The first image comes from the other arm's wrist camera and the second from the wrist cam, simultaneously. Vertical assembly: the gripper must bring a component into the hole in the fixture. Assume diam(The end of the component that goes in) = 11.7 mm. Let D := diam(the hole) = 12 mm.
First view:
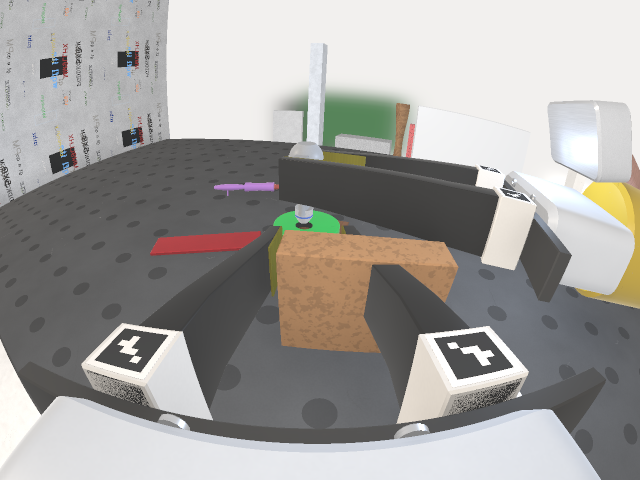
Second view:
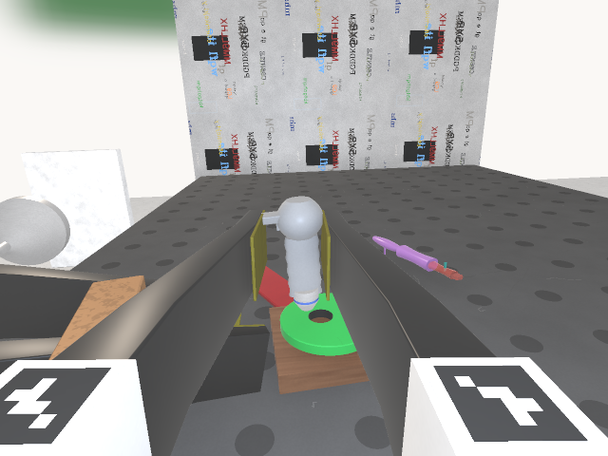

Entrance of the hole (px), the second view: (320, 315)
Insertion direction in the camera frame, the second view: [0.03, 0.95, 0.30]
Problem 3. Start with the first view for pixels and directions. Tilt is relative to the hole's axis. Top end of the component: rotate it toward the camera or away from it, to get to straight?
Away
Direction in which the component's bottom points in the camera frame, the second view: [0.07, 0.94, 0.33]
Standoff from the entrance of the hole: 6.3 mm
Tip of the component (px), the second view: (306, 307)
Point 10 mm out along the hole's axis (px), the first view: (304, 212)
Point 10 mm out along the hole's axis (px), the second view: (320, 297)
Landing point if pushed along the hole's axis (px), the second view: (307, 319)
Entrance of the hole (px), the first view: (304, 225)
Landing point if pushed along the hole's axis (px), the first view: (303, 229)
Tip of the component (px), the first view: (303, 221)
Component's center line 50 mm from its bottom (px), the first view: (306, 146)
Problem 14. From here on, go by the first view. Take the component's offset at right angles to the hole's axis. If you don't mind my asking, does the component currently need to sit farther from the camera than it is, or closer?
farther
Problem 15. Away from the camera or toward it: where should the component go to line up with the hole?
Away from it
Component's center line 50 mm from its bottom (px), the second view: (298, 204)
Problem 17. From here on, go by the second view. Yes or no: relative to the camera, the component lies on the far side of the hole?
No
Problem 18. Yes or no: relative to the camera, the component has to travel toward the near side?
No
